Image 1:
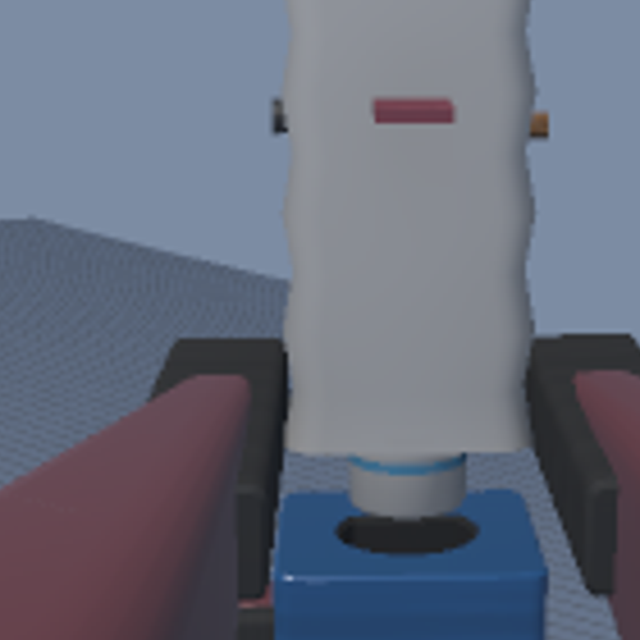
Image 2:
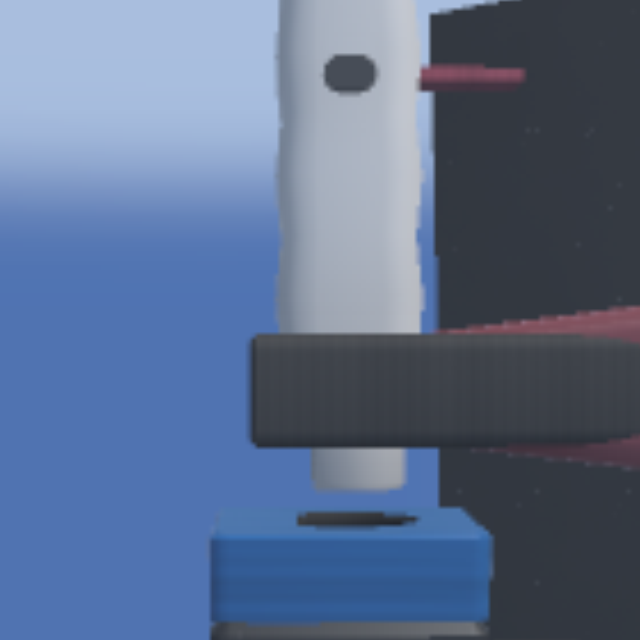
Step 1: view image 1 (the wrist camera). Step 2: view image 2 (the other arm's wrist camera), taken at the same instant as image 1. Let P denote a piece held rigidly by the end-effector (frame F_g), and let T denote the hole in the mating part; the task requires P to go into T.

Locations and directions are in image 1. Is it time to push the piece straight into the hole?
Yes. It's lined up and straight, so guide it straight in.
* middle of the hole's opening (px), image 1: (406, 530)
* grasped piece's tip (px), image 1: (407, 500)
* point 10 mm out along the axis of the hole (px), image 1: (407, 421)
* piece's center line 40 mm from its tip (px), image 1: (407, 38)
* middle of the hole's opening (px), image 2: (345, 519)
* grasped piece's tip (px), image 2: (345, 486)
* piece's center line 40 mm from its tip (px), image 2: (345, 21)
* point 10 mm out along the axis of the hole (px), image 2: (346, 402)
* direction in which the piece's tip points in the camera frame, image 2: [0.00, 1.00, -0.05]
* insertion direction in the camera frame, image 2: [0.00, 1.00, -0.05]
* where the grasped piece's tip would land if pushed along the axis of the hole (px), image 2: (345, 519)
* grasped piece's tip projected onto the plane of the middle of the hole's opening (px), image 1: (406, 530)
